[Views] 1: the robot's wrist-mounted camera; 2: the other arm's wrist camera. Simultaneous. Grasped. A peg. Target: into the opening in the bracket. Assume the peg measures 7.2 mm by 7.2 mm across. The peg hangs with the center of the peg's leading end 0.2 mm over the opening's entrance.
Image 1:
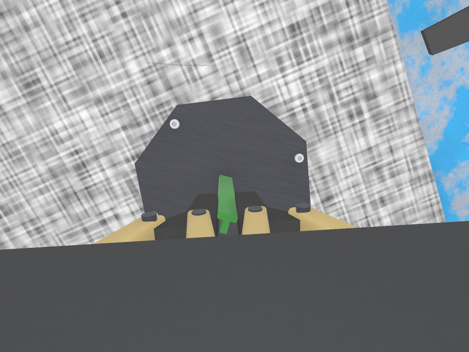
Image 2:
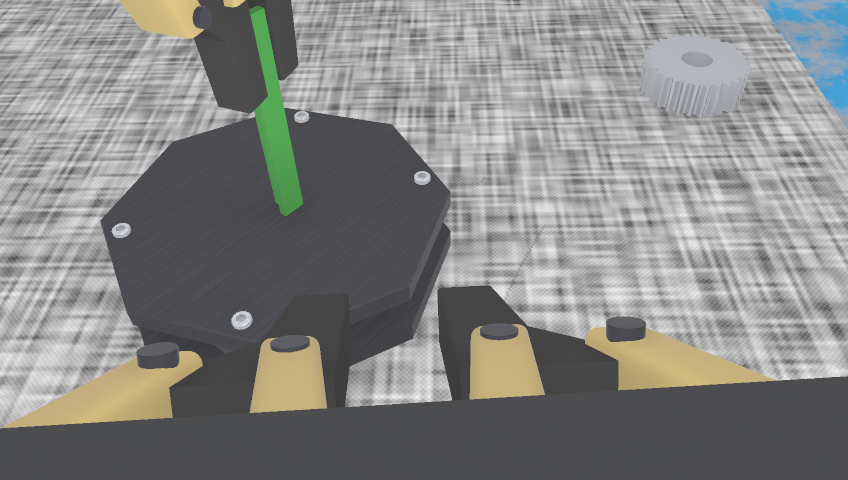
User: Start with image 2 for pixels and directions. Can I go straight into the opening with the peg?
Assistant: Yes. It's lined up and straight, so push it straight in.
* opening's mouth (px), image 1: (224, 181)
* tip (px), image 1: (224, 181)
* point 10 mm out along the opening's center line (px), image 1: (224, 186)
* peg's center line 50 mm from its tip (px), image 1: (225, 210)
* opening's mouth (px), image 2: (286, 205)
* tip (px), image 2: (286, 205)
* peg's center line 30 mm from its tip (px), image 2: (268, 124)
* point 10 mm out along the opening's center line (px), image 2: (281, 180)
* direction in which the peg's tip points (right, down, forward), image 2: [0.03, 0.71, 0.70]
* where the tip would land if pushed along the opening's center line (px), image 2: (286, 205)
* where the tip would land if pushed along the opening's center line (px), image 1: (224, 181)
